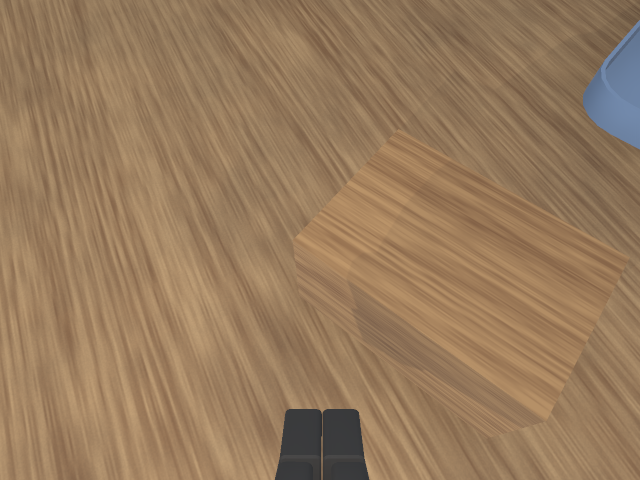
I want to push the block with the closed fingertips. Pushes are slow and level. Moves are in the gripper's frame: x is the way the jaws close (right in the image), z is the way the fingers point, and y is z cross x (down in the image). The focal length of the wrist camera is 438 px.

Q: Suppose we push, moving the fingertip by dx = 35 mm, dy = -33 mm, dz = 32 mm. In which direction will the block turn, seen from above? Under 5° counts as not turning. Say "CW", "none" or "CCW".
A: none

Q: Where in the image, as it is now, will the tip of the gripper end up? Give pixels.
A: (424, 293)

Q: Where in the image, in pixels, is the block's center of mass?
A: (441, 279)

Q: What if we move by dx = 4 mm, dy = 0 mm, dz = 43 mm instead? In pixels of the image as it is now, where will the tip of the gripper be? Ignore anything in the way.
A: (333, 361)

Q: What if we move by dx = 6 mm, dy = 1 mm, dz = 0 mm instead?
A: (342, 446)

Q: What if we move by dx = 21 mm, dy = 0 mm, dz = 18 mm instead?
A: (385, 404)
